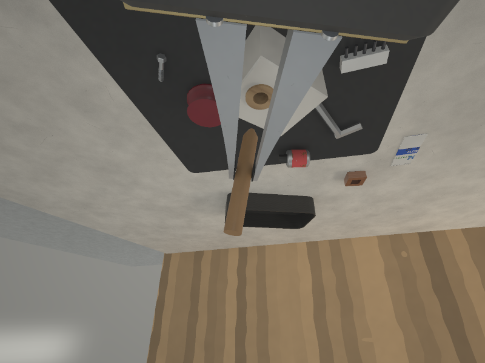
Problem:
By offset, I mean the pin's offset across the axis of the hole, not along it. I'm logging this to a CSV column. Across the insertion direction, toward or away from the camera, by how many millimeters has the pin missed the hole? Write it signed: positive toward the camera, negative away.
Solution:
-5.5
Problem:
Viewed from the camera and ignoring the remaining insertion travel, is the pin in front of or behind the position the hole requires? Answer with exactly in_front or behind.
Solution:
behind
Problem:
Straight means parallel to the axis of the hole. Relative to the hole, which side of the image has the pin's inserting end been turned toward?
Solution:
Right
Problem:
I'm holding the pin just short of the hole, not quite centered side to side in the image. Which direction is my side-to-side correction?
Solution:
Rightward.
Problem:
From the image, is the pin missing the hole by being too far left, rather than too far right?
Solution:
Yes
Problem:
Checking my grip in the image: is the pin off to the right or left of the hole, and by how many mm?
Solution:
Left, 8.3 mm
